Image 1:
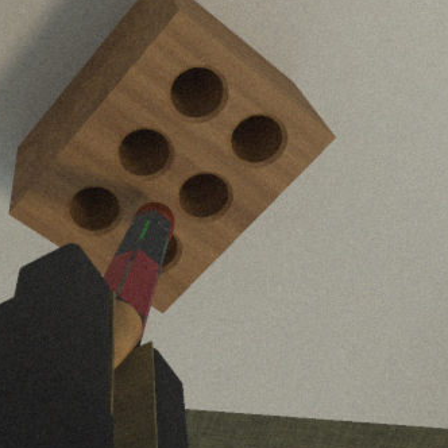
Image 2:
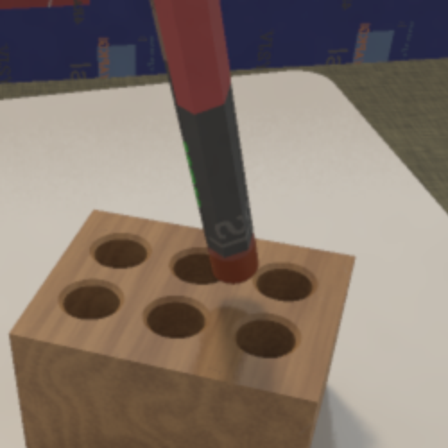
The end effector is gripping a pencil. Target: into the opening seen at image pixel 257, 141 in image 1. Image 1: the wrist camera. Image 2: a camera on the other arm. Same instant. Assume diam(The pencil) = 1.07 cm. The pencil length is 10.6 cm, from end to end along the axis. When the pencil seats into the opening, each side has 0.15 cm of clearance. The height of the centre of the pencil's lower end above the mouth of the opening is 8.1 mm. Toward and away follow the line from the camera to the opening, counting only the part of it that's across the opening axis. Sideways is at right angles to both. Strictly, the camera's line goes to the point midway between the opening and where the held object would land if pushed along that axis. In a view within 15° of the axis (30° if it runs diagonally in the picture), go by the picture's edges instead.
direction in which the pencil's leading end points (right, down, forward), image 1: [0.13, -0.16, 0.98]
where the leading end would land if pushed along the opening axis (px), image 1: (151, 206)
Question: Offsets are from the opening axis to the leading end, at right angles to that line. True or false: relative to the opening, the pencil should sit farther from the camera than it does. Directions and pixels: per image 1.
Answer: False
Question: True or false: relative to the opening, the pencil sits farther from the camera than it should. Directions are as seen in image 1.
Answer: True
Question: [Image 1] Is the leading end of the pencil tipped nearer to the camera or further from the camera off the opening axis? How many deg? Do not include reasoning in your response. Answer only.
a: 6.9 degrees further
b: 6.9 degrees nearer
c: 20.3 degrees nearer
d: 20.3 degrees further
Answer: d
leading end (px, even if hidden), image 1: (154, 221)
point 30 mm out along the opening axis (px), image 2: (118, 139)
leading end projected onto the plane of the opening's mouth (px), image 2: (233, 296)
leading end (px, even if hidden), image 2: (236, 268)
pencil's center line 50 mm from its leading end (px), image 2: (203, 96)
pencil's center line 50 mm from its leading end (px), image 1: (134, 272)
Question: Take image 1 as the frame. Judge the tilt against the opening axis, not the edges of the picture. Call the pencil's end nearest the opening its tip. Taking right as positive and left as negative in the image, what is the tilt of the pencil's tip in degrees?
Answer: 3.8°
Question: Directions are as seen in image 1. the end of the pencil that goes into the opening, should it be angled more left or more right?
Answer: left
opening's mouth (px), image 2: (120, 250)
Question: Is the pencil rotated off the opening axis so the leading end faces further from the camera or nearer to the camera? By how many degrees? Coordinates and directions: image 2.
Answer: further, 17.0 degrees
